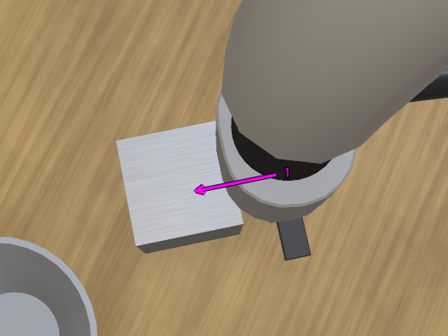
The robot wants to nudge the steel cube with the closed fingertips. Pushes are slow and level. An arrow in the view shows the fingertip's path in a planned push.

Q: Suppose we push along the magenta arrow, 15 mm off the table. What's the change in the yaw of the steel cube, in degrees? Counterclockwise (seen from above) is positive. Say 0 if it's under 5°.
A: 0

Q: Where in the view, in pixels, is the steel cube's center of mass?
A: (181, 190)
